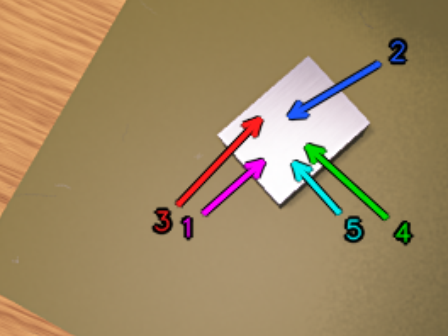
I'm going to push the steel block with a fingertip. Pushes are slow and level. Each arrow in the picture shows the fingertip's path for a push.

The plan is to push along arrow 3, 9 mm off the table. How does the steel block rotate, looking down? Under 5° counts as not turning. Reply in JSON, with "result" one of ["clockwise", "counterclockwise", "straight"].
{"result": "clockwise"}
